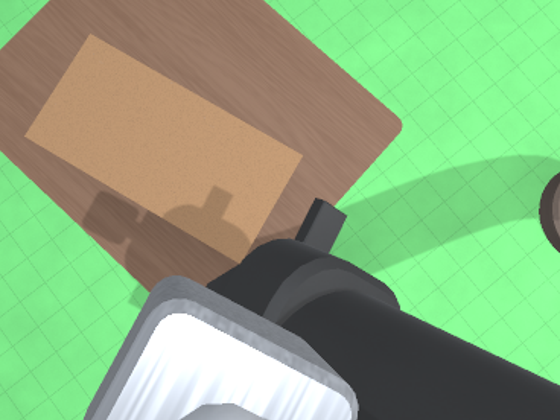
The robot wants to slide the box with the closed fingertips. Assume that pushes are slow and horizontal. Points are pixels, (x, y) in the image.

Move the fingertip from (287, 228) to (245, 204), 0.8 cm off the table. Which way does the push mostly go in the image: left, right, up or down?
left

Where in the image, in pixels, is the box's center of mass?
(169, 156)

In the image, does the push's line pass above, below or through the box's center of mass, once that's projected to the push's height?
Through it

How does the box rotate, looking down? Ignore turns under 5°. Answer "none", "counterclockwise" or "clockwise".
none
